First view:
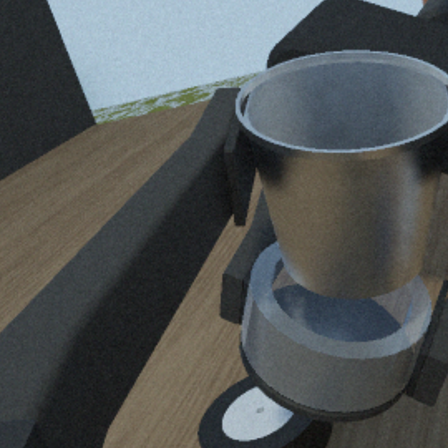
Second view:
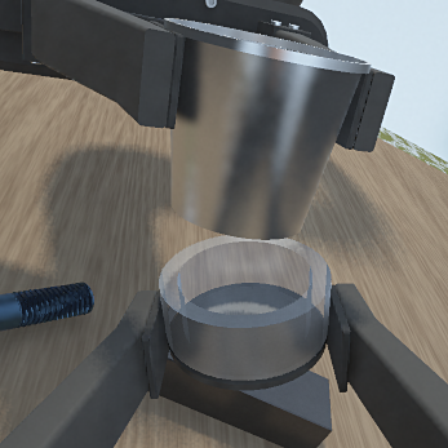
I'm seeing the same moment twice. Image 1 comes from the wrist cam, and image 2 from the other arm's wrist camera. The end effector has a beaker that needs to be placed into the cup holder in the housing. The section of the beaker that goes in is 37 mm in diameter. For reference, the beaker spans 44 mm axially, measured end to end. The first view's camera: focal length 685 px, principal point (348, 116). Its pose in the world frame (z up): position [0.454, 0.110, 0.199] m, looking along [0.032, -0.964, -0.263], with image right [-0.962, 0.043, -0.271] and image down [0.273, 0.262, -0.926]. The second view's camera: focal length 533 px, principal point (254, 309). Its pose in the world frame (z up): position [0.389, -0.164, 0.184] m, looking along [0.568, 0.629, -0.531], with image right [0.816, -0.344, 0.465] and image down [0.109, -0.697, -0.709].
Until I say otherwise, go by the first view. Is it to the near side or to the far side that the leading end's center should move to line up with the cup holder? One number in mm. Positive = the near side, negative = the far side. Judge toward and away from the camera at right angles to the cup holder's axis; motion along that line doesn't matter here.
-5.0
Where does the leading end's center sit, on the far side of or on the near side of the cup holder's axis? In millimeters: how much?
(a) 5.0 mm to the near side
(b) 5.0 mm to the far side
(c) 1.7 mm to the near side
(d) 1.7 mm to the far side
a
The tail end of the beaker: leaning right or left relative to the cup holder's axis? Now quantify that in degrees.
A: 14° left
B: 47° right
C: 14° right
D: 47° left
A
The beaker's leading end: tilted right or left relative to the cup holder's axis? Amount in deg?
14° right
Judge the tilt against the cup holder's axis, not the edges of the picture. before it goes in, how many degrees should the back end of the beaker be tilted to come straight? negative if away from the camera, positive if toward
-5°
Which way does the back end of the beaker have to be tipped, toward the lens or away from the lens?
Away from the lens
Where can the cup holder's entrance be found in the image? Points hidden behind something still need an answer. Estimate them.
(342, 287)
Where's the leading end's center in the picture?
(354, 247)
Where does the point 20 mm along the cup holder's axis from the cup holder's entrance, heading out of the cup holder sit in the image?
(357, 228)
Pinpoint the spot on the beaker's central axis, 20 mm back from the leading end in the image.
(351, 182)
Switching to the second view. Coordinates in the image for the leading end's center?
(237, 212)
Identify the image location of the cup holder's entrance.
(244, 274)
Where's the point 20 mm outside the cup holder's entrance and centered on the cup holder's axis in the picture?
(242, 212)
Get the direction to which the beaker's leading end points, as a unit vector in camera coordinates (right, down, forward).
[-0.19, 0.85, 0.48]
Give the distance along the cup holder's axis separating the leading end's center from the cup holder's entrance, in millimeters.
17.6
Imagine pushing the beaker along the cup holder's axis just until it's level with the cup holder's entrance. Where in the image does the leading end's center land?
(240, 265)
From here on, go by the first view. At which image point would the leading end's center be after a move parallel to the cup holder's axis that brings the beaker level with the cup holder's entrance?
(341, 300)
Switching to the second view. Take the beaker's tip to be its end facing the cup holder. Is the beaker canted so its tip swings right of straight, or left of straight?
Left
